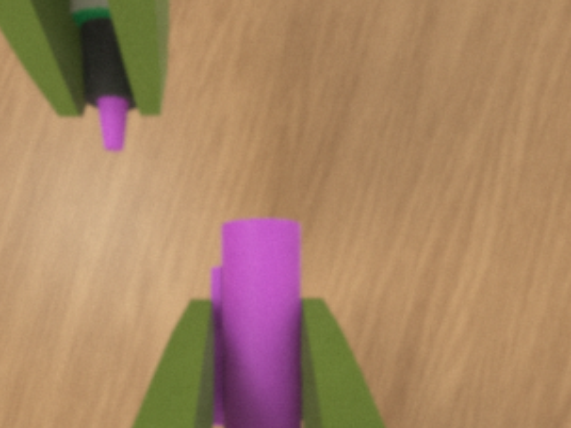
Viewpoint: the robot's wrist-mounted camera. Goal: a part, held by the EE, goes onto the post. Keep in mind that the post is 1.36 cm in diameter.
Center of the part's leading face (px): (260,224)
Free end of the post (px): (114,149)
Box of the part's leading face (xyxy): [221, 218, 300, 229]
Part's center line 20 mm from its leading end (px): (261,313)
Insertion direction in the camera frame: [-0.02, -1.00, 0.00]

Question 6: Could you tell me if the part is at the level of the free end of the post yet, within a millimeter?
No
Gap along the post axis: 1.8 cm
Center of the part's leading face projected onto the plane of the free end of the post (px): (259,144)
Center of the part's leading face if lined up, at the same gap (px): (115,228)

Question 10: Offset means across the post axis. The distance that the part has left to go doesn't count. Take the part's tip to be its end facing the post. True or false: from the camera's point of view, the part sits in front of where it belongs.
True

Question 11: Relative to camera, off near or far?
Near

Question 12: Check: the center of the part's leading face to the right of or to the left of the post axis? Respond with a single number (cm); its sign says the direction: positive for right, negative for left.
3.2

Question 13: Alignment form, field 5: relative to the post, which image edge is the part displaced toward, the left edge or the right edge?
Right edge
